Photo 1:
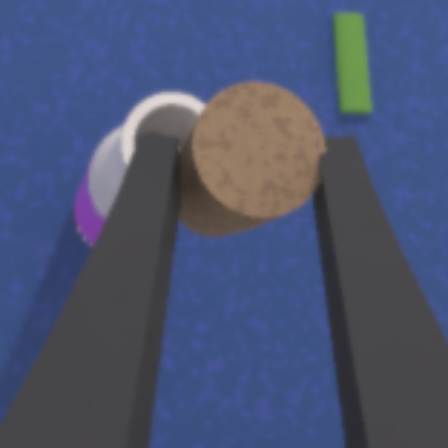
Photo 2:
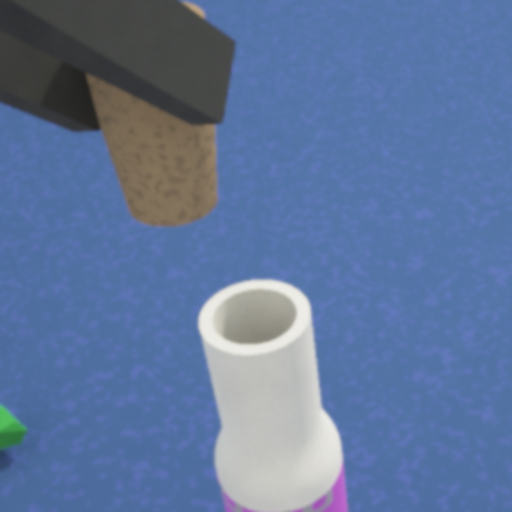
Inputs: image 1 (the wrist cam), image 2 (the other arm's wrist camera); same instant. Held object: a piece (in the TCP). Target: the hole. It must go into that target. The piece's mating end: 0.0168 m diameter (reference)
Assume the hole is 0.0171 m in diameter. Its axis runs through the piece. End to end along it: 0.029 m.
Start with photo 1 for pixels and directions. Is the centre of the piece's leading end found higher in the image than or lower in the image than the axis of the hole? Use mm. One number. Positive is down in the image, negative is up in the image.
+16
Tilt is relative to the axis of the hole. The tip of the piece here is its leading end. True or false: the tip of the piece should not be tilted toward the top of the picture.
False
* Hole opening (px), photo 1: [173, 142]
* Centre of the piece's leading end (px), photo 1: [212, 192]
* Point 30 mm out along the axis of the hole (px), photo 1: [202, 108]
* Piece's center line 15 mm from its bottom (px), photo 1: [234, 171]
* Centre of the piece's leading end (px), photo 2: [173, 202]
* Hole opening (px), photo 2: [254, 315]
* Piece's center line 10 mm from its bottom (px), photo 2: [163, 146]
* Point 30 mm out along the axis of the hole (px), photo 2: [233, 188]
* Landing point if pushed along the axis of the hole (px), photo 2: [210, 367]
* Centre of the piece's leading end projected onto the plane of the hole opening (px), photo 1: [172, 218]
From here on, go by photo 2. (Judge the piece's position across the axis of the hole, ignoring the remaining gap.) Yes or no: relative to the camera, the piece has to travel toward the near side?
No
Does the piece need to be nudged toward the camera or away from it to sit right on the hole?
Away from it
